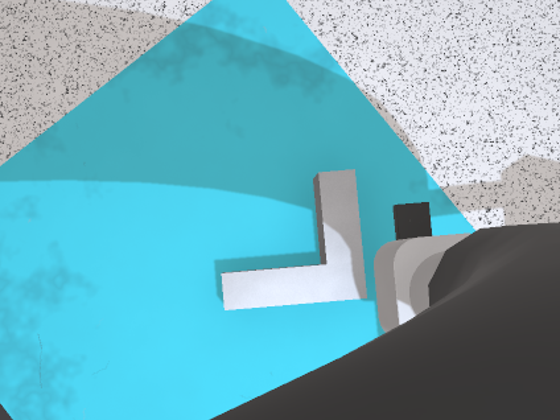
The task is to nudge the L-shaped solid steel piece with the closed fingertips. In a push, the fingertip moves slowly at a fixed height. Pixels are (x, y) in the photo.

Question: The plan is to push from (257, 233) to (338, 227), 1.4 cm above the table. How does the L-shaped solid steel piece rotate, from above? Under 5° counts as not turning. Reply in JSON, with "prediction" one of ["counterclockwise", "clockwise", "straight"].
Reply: {"prediction": "clockwise"}
